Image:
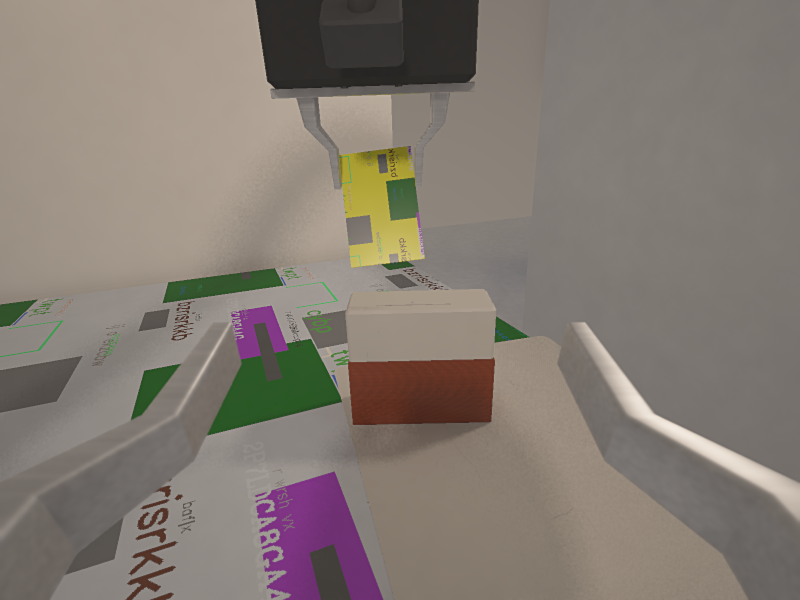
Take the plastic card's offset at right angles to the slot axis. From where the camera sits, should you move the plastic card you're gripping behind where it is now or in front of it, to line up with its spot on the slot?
In front
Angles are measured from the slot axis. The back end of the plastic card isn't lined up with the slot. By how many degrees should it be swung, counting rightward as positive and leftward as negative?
+5°
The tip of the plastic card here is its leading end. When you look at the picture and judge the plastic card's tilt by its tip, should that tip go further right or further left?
The tip should go further left.
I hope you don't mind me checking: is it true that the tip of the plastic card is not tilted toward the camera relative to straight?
No
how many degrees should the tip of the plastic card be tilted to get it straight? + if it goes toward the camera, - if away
-27°
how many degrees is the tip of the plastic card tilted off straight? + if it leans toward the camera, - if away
+27°
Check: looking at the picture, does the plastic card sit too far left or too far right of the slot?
Too far left
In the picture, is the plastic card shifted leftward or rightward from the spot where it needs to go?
It's shifted leftward.
